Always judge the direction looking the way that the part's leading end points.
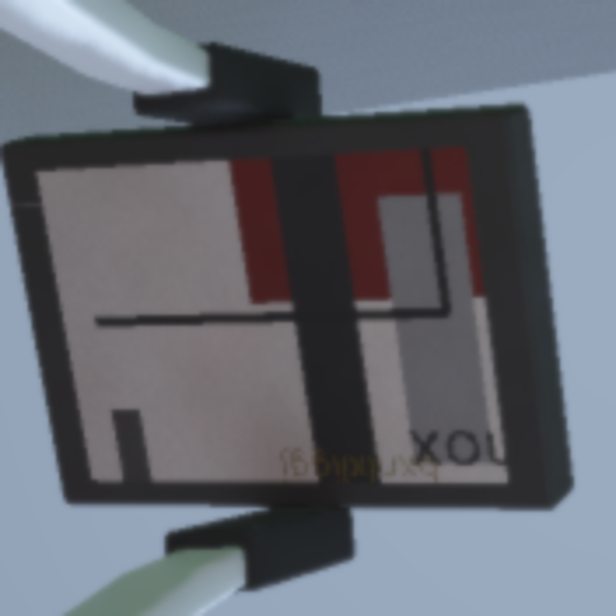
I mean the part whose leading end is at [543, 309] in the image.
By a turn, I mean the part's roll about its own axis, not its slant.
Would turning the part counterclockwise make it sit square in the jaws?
Yes

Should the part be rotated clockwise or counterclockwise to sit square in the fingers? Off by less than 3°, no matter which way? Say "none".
Counterclockwise
